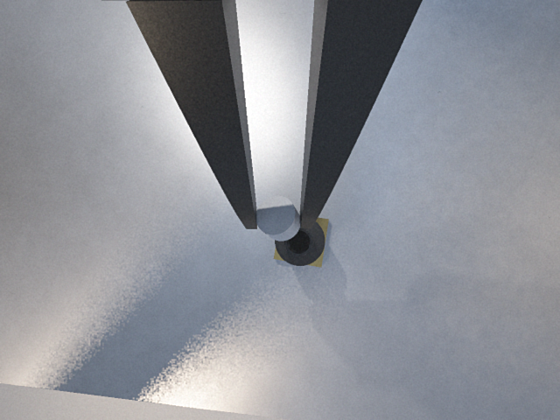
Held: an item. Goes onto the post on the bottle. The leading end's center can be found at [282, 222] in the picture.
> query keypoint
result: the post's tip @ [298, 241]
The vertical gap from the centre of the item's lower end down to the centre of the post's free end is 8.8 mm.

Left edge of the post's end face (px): [284, 241]
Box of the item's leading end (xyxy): [265, 205, 300, 241]
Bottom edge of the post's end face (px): [298, 255]
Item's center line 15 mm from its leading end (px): [275, 215]
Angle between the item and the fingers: 28°
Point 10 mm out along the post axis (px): [297, 242]
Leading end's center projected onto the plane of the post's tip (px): [283, 223]
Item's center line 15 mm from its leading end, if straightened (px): [279, 221]

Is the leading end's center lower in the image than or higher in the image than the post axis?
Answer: Higher

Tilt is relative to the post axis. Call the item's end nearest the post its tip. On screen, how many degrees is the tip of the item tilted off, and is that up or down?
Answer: 16°, down

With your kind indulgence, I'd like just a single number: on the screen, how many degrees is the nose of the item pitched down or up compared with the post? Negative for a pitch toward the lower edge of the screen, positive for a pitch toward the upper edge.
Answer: -16°

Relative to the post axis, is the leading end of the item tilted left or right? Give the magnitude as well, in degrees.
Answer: Right, 10°
